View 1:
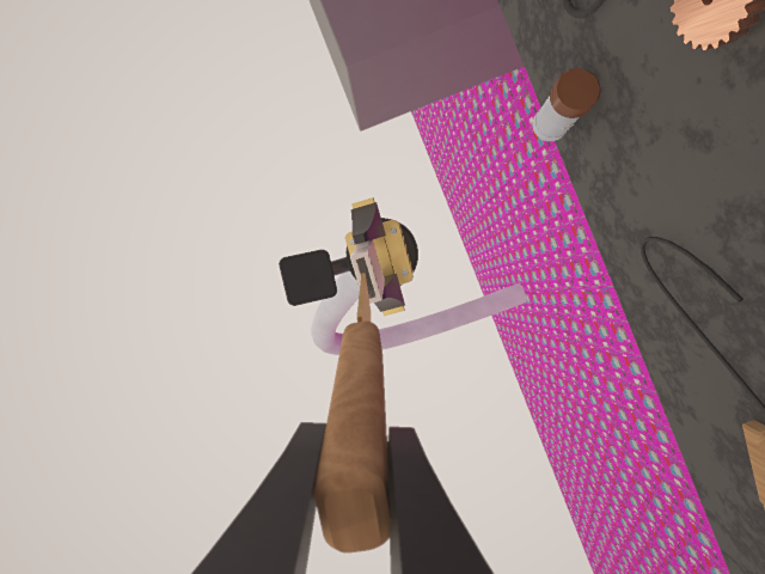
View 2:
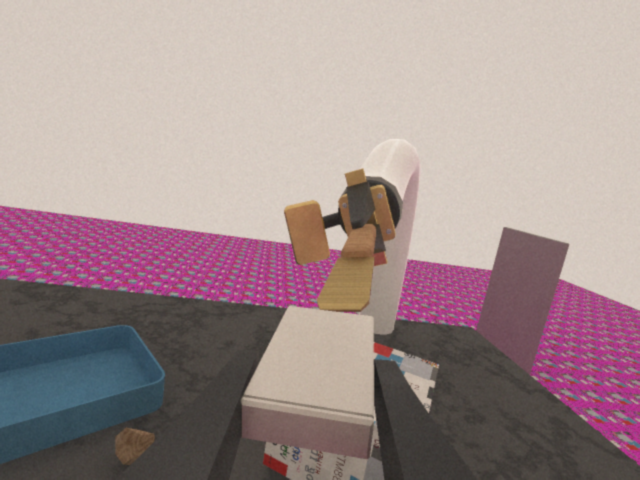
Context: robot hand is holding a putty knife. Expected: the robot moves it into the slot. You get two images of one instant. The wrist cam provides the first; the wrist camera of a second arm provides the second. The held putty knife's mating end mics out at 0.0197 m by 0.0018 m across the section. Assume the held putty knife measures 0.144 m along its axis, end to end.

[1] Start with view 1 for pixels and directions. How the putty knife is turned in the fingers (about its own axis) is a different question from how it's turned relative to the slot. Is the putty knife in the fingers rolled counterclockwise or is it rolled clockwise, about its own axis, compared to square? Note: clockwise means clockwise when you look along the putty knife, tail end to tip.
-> Counterclockwise

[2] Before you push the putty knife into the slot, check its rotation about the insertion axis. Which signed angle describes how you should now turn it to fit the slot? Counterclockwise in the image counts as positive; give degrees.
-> +8°

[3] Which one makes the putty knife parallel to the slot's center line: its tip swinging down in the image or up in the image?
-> Down

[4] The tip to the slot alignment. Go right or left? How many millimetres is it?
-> 0.9 mm left

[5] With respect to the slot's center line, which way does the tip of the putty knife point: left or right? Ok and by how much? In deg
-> 3° left

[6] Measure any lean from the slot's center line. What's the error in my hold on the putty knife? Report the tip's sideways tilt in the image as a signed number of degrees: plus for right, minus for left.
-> -3°
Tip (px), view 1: [366, 288]
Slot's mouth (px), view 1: [366, 278]
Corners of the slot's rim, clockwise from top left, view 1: [355, 259], [364, 257], [376, 297], [368, 299]
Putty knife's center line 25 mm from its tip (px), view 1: [365, 303]
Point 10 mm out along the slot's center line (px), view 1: [364, 283]
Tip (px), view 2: [340, 310]
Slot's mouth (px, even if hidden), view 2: [329, 324]
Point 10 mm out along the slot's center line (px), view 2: [332, 309]
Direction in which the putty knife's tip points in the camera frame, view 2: [-0.18, 0.22, -0.96]
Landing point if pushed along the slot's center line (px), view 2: [337, 325]
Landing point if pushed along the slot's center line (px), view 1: [368, 282]

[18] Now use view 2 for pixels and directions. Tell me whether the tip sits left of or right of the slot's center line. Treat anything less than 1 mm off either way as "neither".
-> Right

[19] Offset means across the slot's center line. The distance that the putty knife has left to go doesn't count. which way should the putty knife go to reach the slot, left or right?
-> left

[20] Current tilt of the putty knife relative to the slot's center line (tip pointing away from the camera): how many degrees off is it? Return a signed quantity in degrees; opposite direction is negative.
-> -2

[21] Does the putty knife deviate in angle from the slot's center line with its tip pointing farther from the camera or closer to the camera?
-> Closer
